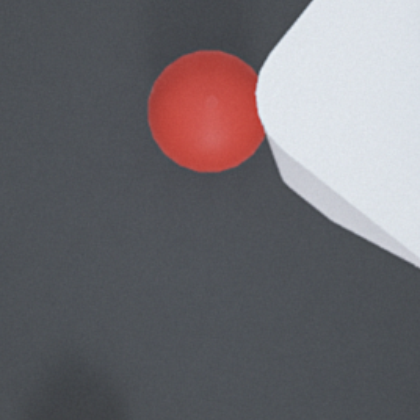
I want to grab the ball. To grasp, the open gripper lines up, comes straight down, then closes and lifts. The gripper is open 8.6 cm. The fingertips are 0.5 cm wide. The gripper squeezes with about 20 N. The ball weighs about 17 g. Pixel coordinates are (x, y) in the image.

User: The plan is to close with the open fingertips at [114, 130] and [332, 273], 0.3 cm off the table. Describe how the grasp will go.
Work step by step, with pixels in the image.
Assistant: Way in: clear.
The fingers overlap it by 2.0 cm from their tips.
They only catch its edge, so the first finger pushes it aside.
Answer: A finger catches its edge, and pushes it aside.
